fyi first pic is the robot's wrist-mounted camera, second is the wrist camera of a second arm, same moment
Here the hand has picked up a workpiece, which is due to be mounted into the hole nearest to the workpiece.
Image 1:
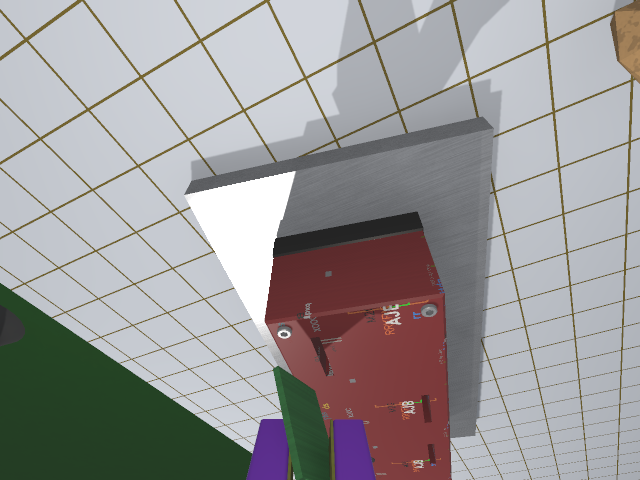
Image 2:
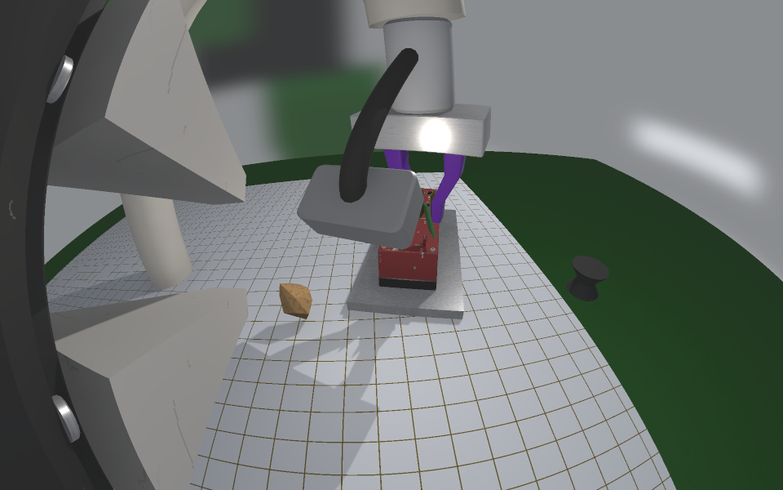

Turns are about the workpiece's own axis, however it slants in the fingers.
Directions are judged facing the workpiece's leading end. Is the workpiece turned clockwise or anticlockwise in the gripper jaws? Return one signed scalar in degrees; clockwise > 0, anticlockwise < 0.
30.1

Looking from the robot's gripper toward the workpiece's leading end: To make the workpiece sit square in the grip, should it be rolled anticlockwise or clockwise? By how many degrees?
Clockwise, 30.1°

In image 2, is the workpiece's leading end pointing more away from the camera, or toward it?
Away
